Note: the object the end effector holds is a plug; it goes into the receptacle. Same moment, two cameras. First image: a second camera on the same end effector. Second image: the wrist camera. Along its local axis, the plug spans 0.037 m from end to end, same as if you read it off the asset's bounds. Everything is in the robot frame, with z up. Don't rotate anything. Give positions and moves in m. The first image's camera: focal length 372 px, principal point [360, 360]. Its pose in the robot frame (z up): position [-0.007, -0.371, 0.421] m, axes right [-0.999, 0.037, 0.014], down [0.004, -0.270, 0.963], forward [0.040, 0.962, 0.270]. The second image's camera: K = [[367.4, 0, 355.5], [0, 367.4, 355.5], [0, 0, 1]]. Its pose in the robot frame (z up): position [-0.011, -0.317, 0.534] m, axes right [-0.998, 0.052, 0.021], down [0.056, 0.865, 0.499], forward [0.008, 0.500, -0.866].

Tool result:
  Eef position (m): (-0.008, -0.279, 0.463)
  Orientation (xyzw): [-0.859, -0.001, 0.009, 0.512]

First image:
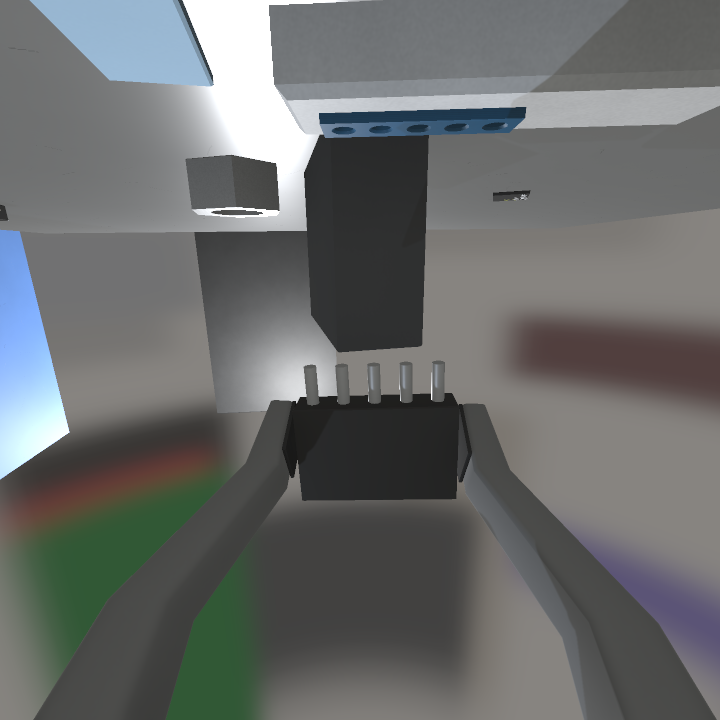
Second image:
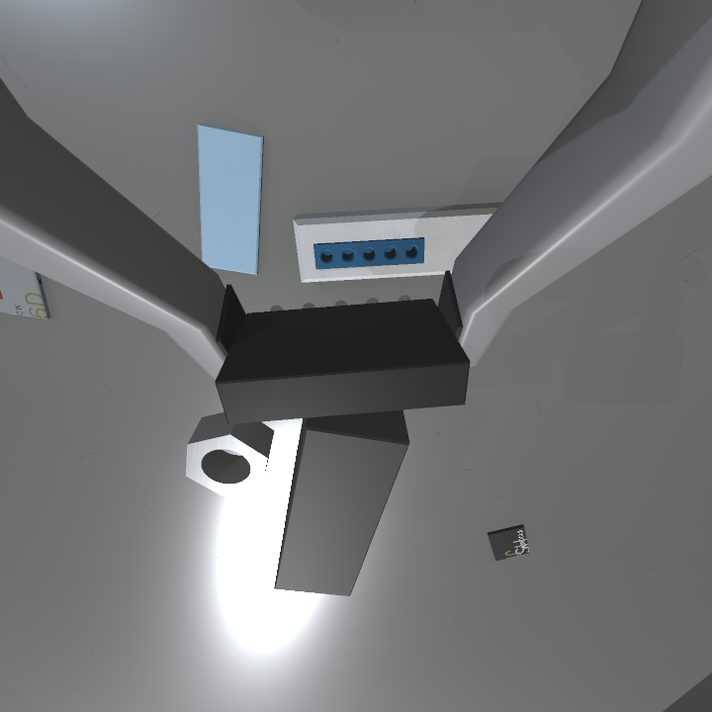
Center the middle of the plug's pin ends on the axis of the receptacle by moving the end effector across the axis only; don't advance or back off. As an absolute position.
(-0.018, -0.278, 0.463)
